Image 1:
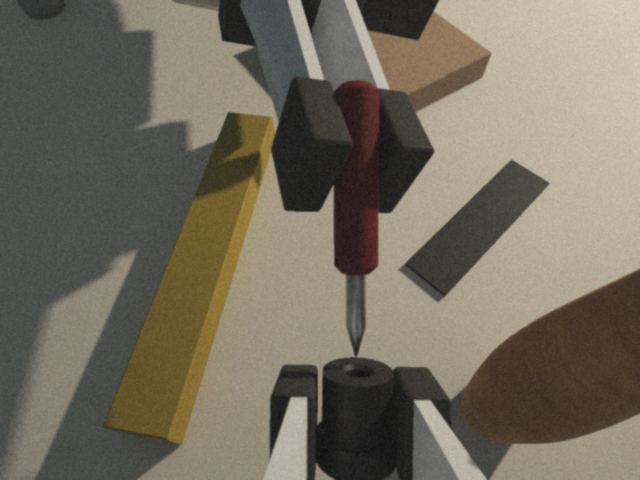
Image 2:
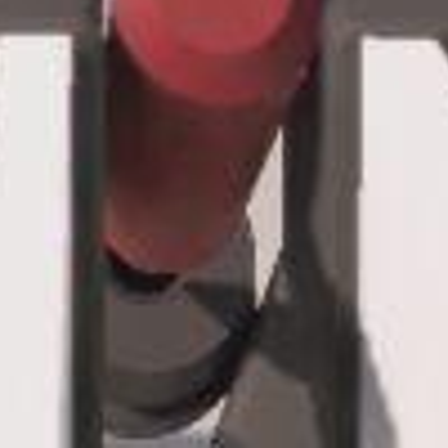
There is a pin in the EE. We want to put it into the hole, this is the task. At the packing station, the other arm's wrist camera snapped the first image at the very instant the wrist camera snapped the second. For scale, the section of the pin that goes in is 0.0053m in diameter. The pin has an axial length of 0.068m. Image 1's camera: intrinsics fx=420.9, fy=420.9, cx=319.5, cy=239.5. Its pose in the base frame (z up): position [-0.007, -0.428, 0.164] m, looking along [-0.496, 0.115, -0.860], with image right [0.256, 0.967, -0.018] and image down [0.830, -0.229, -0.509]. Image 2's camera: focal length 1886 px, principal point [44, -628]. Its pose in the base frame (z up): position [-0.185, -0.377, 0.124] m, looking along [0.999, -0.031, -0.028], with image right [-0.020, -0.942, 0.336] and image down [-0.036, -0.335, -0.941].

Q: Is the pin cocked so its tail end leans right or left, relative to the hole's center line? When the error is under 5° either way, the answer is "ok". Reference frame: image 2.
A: ok

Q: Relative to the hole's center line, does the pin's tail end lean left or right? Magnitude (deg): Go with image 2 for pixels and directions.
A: 1° right

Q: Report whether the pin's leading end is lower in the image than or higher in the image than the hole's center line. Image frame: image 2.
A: lower

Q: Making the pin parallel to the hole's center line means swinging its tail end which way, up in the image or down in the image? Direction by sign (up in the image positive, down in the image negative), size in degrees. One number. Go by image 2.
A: +1

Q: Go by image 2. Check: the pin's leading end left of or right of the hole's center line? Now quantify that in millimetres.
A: 0.1 mm left
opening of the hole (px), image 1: [357, 370]
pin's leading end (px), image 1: [356, 355]
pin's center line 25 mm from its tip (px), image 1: [356, 260]
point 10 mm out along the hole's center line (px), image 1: [358, 332]
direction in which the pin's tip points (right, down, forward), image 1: [0.01, 1.00, 0.09]
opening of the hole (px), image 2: [146, 249]
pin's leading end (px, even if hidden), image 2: [147, 258]
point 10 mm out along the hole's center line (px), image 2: [151, 219]
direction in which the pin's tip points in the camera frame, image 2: [-0.01, 0.59, 0.81]
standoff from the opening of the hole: 3.4 mm
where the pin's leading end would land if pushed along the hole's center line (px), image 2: [146, 268]
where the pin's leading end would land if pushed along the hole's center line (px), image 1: [355, 368]

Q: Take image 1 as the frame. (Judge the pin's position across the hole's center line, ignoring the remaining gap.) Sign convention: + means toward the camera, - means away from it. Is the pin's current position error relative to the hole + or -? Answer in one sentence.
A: The error is -.

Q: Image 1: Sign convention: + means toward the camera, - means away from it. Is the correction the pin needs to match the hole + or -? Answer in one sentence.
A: The correction is +.
